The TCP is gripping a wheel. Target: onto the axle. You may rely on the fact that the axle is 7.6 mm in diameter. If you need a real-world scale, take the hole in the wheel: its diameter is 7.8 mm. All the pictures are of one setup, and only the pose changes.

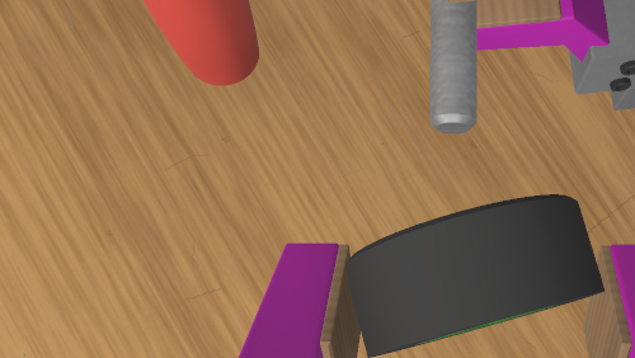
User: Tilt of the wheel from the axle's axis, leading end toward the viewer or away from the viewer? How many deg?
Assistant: toward, 1°

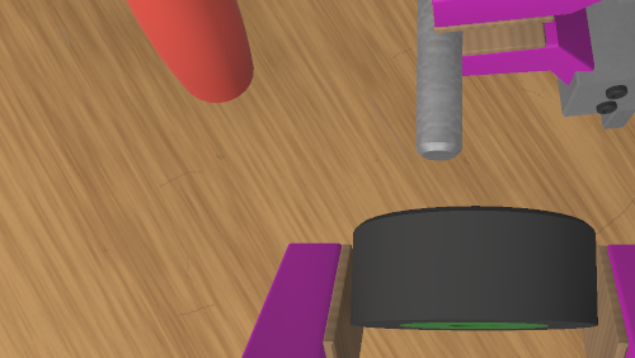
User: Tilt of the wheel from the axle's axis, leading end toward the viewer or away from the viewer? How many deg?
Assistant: 0°
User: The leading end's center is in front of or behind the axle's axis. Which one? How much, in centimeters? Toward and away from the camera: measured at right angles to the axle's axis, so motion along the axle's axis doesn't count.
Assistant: in front, 0.22 cm

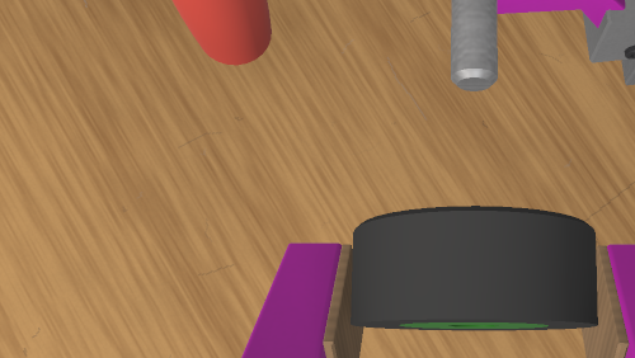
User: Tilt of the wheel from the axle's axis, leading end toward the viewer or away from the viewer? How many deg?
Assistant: 0°
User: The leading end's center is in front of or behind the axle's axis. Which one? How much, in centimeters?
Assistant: 0.00 cm

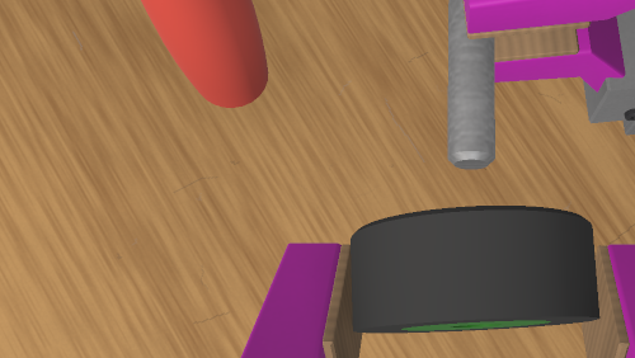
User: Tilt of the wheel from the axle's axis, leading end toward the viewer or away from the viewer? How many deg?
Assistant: 0°
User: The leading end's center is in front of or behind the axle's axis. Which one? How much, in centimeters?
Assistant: behind, 0.01 cm

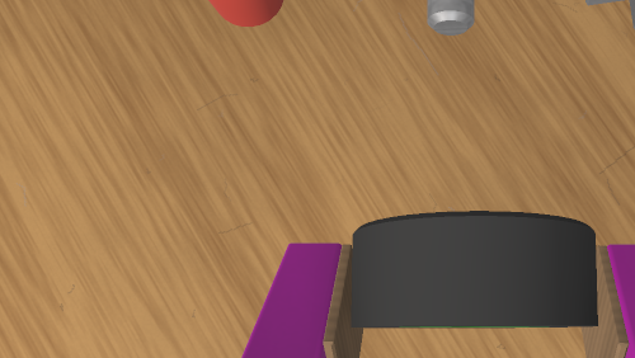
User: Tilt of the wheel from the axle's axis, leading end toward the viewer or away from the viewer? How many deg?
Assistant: away, 1°
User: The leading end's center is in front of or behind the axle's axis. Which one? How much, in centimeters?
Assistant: in front, 0.04 cm
